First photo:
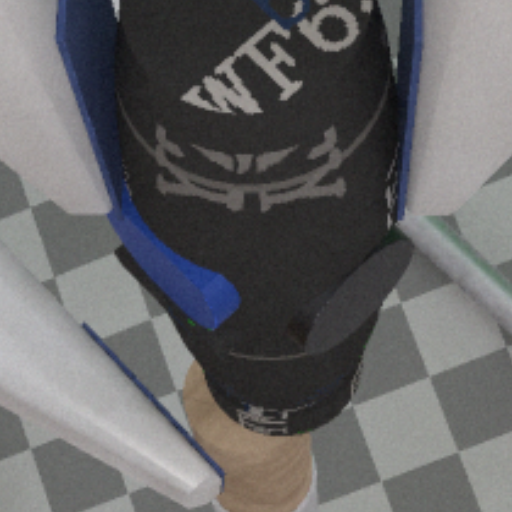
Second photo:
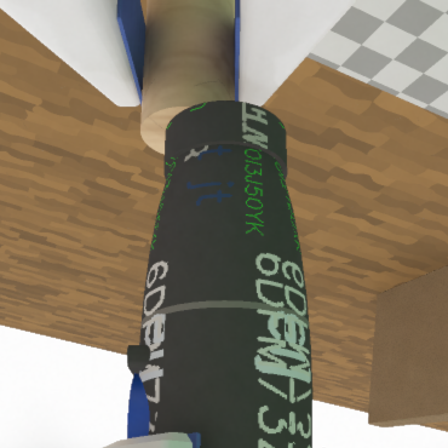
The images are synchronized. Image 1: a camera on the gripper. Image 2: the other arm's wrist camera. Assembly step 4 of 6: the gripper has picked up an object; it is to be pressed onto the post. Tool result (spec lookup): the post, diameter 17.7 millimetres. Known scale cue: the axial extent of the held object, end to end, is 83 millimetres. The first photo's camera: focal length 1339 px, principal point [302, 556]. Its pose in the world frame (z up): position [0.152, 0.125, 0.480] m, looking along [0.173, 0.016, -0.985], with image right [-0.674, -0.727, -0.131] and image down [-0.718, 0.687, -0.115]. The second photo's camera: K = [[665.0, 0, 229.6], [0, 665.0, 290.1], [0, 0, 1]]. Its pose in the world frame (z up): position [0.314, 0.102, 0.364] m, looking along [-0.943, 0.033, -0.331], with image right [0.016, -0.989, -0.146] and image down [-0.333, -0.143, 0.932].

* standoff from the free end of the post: 0.2 mm
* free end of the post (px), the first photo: [245, 392]
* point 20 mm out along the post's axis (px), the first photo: [235, 339]
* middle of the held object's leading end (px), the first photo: [283, 360]
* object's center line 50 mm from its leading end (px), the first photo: [265, 190]
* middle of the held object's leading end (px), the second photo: [225, 135]
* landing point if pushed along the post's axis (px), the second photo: [225, 135]
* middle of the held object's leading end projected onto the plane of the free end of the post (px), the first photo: [283, 360]
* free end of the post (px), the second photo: [187, 134]
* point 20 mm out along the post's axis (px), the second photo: [185, 231]
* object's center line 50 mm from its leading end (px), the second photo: [225, 401]
